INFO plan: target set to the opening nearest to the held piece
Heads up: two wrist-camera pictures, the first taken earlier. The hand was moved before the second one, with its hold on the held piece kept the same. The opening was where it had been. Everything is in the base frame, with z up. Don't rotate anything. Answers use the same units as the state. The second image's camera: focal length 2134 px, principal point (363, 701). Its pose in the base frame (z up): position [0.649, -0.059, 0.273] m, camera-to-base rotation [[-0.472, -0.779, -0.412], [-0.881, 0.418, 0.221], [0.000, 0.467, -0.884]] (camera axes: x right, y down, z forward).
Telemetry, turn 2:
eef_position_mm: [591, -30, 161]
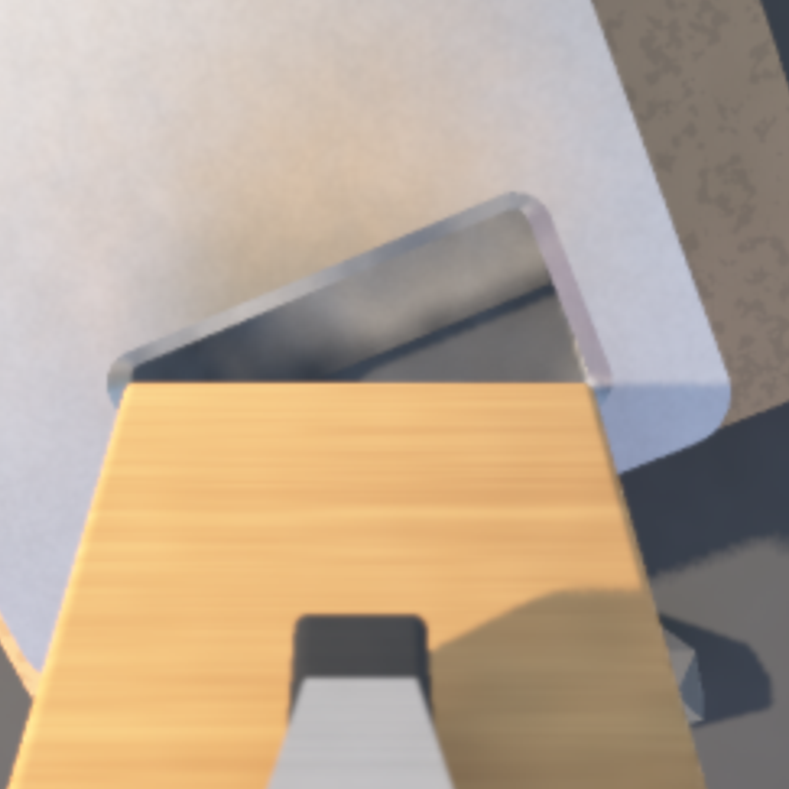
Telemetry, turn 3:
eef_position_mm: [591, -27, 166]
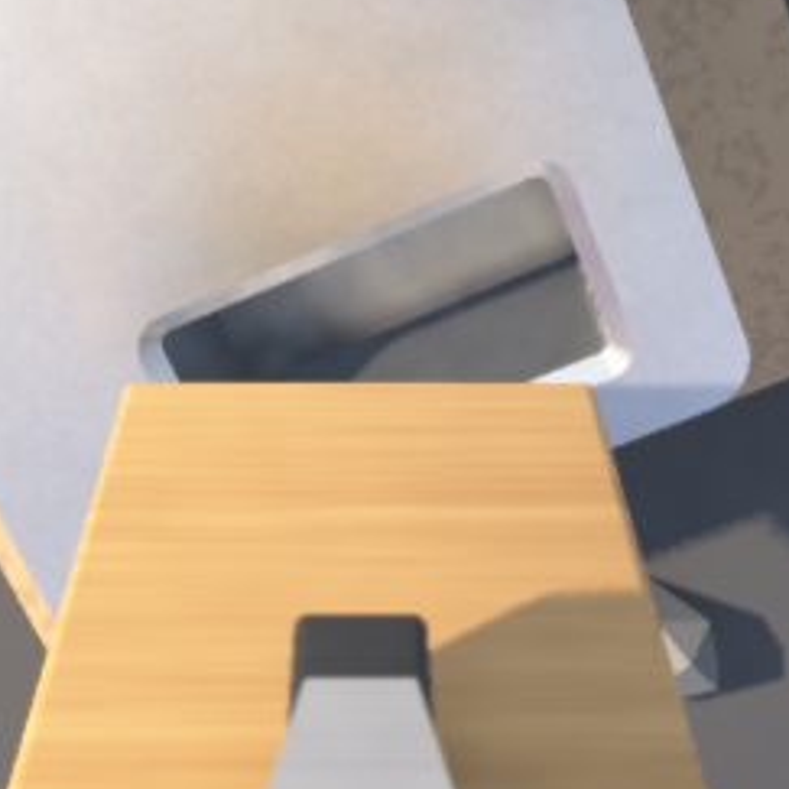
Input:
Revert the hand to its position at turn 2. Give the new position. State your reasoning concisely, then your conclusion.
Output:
Now at [591, -27, 166]
Move by [0, -3, -5]
x: 591 + 0 = 591
y: -27 - 3 = -30
z: 166 - 5 = 161
=> [591, -30, 161]
